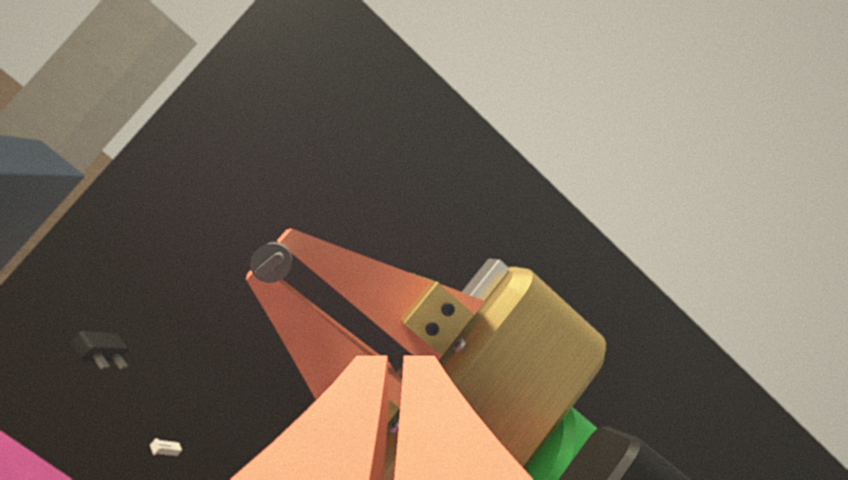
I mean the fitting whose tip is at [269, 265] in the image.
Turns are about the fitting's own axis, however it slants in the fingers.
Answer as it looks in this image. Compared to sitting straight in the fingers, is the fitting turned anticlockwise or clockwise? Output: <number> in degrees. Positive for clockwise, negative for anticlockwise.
10
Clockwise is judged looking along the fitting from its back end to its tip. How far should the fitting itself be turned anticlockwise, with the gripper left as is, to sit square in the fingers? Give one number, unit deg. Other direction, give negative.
-10
